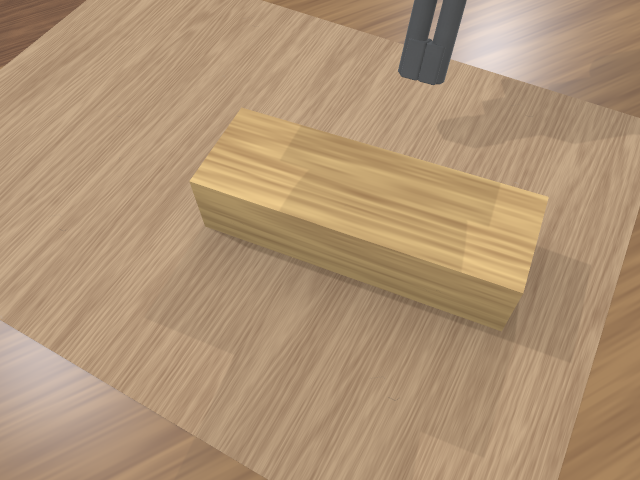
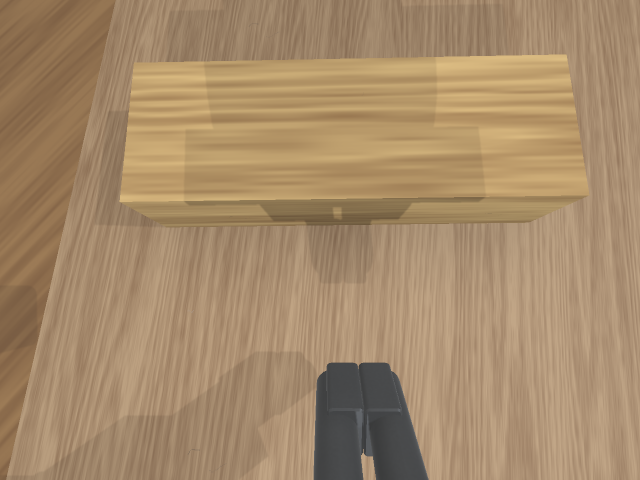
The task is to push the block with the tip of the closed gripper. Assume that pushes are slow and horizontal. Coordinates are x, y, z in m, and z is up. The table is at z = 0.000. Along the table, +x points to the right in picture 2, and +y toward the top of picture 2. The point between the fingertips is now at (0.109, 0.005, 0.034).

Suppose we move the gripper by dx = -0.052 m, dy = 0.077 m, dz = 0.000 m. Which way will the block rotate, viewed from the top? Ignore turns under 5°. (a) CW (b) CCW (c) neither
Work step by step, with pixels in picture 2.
The push goes from (357, 383) to (209, 159).
In picture 2, it goes mostly up.
The center of mass is at (347, 149). Projected to the push's height, it's at (349, 131).
The push's line passes left of the center of mass.
Pushing up, left of the center of mass, turns it clockwise.
Answer: a

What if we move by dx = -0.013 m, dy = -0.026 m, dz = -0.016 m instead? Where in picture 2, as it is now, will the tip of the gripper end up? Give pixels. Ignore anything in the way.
(318, 454)

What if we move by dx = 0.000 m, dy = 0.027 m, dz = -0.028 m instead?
(350, 299)

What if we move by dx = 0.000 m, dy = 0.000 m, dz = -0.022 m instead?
(352, 372)
